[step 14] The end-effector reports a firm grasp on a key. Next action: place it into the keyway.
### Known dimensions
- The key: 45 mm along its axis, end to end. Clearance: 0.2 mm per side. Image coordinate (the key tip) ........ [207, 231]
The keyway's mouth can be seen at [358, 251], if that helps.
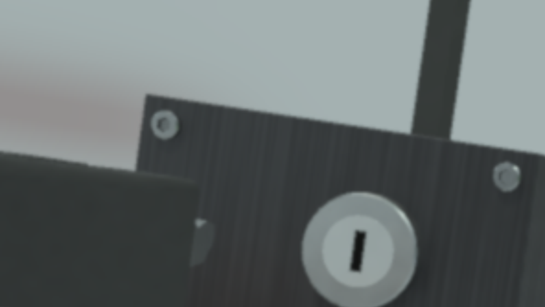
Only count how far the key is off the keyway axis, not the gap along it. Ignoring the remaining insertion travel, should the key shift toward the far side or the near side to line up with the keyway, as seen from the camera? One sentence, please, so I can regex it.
It should shift toward the far side.

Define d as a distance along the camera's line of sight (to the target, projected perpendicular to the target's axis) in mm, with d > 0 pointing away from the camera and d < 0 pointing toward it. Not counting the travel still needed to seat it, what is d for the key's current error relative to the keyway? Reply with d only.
-2.4

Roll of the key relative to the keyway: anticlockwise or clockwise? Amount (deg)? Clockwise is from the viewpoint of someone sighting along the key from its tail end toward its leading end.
0 degrees

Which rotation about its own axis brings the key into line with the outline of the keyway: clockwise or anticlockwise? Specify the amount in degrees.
0 degrees

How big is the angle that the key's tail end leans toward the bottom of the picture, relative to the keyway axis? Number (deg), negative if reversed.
9

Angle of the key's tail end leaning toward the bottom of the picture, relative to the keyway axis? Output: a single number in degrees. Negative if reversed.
9

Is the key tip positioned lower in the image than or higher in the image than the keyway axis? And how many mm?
2.5 mm higher

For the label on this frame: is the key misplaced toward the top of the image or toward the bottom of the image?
Top
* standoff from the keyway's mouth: 60.7 mm
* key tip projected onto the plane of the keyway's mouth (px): [370, 238]
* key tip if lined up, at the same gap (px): [190, 249]
